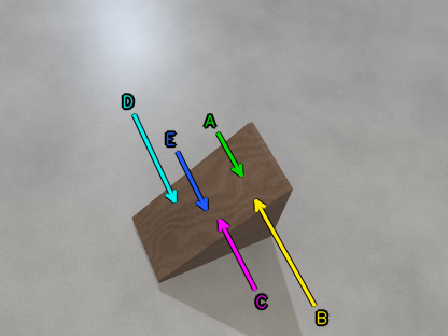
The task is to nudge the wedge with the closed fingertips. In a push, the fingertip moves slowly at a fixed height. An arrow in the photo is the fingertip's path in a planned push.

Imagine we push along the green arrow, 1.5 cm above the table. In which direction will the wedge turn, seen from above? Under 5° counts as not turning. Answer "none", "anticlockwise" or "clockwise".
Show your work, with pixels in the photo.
The push goes from (218, 133) to (241, 174).
In the photo, it goes mostly down.
The center of mass is at (219, 206).
The push's line passes right of the center of mass.
Pushing down, right of the center of mass, turns it clockwise.
Answer: clockwise
